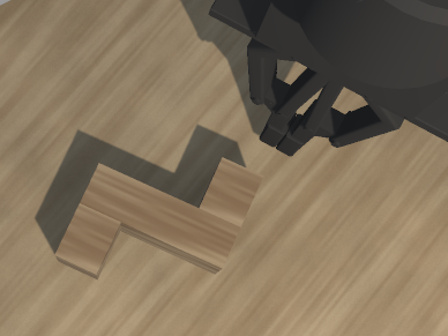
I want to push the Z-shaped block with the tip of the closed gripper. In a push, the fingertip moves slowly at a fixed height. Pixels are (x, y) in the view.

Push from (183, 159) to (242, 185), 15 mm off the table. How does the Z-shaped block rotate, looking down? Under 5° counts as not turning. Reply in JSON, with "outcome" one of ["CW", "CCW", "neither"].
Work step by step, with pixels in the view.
In the view, it goes mostly right.
The center of mass is at (158, 220).
The push's line passes above the center of mass.
Pushing right, above the center of mass, turns it clockwise.
Answer: {"outcome": "CW"}
